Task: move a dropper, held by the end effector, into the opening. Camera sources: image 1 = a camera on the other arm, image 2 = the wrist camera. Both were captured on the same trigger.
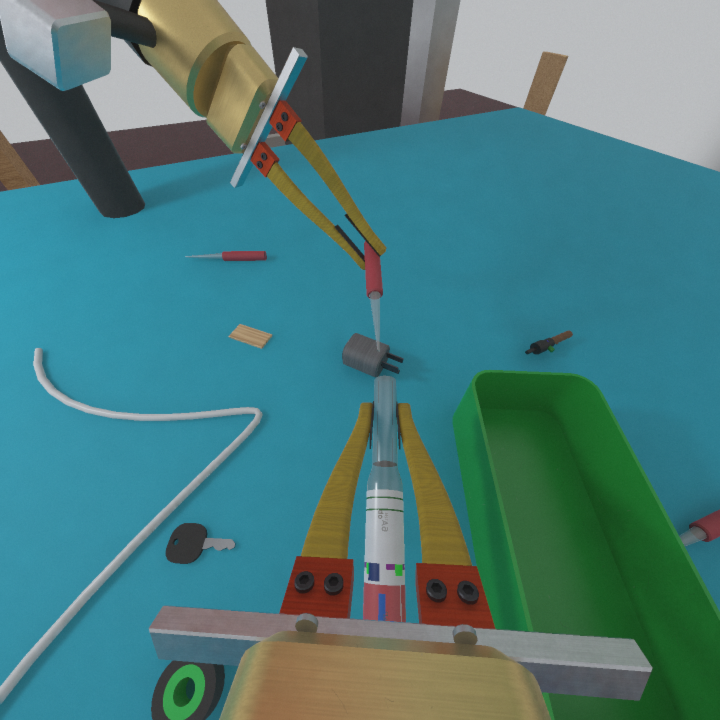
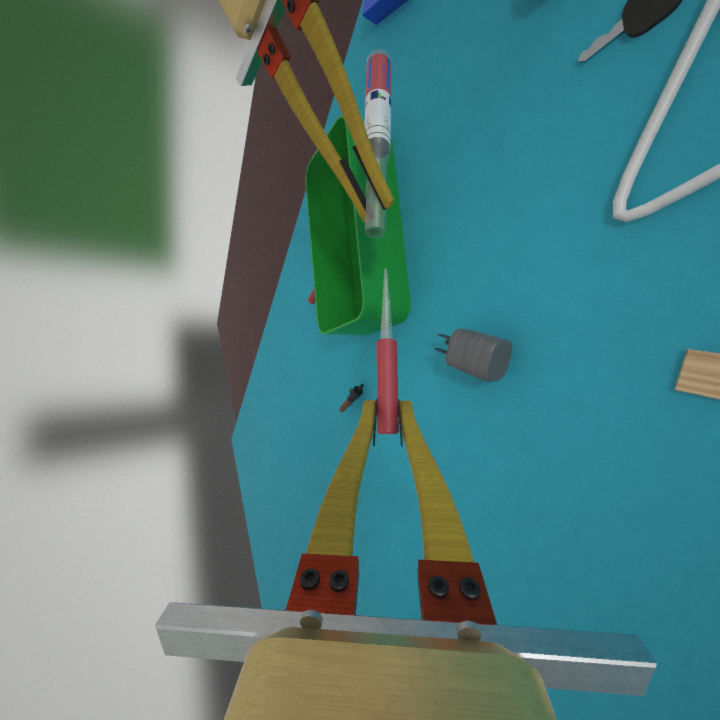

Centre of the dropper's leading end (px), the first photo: (378, 350)
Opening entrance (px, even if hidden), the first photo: (385, 380)
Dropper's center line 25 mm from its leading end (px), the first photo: (376, 321)
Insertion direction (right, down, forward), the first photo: [-0.04, 0.86, -0.51]
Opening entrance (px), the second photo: (375, 232)
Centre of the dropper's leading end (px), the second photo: (385, 269)
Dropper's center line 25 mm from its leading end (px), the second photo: (386, 303)
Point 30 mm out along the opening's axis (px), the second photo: (374, 273)
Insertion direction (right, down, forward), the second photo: [0.03, -0.99, 0.16]
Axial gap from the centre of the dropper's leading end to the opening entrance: 26.6 mm
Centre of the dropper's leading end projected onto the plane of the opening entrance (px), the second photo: (386, 233)
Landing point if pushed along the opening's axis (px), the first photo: (378, 385)

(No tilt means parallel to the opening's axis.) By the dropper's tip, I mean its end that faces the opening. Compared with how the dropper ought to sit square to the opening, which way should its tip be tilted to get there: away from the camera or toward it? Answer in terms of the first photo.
Toward it

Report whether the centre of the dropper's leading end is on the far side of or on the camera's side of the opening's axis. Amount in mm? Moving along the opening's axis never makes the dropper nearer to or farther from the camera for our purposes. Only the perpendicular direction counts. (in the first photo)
6.4 mm to the far side

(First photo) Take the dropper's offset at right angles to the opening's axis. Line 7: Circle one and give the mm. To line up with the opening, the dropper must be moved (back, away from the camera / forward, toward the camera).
Forward, toward the camera, 6.4 mm

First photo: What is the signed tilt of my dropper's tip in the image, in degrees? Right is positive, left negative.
4°

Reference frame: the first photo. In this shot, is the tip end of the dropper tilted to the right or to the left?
It's tilted to the right.
